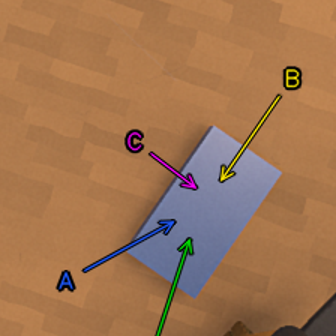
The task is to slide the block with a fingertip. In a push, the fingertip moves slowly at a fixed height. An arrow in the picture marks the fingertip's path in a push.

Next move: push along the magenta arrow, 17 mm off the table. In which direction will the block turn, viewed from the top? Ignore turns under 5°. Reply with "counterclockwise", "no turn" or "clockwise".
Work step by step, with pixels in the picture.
The push goes from (151, 153) to (195, 187).
In the picture, it goes mostly right.
The center of mass is at (202, 208).
The push's line passes above the center of mass.
Pushing right, above the center of mass, turns it clockwise.
Answer: clockwise
